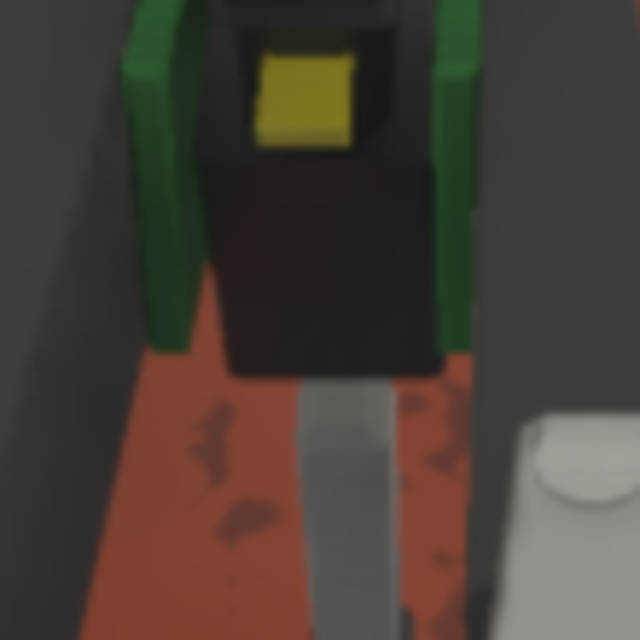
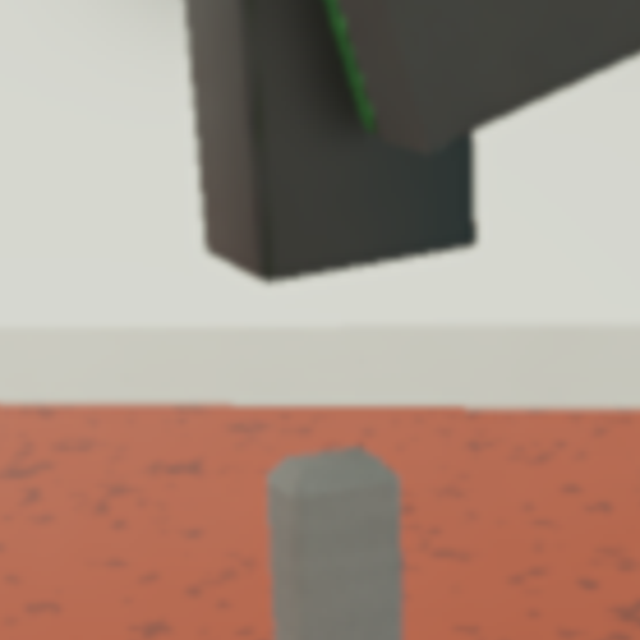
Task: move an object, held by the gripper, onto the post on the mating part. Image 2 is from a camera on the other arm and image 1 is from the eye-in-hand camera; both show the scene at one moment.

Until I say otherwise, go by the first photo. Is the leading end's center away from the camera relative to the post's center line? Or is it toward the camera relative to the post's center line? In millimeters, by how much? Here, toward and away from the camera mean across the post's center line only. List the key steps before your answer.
The first photo: leading end at (343, 275), post at (343, 384)
The second photo: leading end at (337, 250), post at (331, 456)
Let g be the gap along the axis, d the offset away from the first photo's camera, and s the offset to the right in the first photo
s ≈ 0.4 mm
In the first photo it looks 6.9 mm out along the axis: 0.53 g + 0.85 d = 6.9
In the second photo it looks 14.7 mm out along the axis: 0.96 g - 0.12 d + 0.24 s = 14.7
Solving: g = 15.1 mm, d = -1.3 mm
Answer: 1.3 mm toward
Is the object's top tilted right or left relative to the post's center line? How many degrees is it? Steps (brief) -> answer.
Leading end at (343, 275)
20 mm back along its center line: (325, 70)
If it were straight, that would be at (331, 78)
The difference has a component of 5.2 px left
At about 16.96 px/mm, that's 5.2 / 16.96 = 0.3 mm
Its top leans asin(0.3 / 20) = 1° that way, so its leading end points right
Answer: 1 deg left
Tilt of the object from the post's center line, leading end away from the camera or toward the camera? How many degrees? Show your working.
Leading end at (343, 275)
20 mm back along its center line: (325, 70)
If it were straight, that would be at (331, 78)
The difference has a component of 9.1 px away from the camera
At about 13.06 px/mm, that's 9.1 / 13.06 = 0.7 mm
Its top leans asin(0.7 / 20) = 2° that way, so its leading end points toward the camera
Answer: 2 deg toward
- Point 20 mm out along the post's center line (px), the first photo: (332, 213)
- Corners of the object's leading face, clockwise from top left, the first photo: (247, 176), (453, 176), (447, 382), (223, 382)
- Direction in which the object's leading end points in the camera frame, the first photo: [0.00, 0.74, 0.67]
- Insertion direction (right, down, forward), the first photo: [-0.02, 0.72, 0.70]
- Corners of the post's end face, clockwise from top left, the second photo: (282, 456), (361, 444), (381, 456), (300, 469)
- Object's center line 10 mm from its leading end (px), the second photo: (329, 108)
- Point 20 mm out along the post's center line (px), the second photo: (321, 183)
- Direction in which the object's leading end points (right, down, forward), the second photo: [0.12, 0.89, 0.43]
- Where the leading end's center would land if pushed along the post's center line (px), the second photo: (344, 452)
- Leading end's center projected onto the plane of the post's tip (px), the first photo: (350, 400)
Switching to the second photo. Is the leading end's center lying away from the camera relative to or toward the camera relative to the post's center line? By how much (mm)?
1.0 mm away
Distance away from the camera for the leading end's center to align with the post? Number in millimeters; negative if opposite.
-1.0
